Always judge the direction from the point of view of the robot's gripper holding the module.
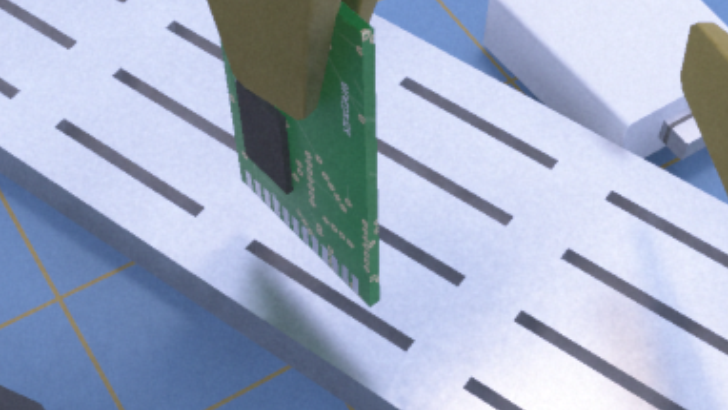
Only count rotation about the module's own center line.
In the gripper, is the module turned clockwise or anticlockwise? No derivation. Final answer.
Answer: Clockwise

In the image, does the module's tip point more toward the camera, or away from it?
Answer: Away

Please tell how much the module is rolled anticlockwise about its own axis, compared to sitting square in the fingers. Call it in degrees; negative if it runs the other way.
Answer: -14
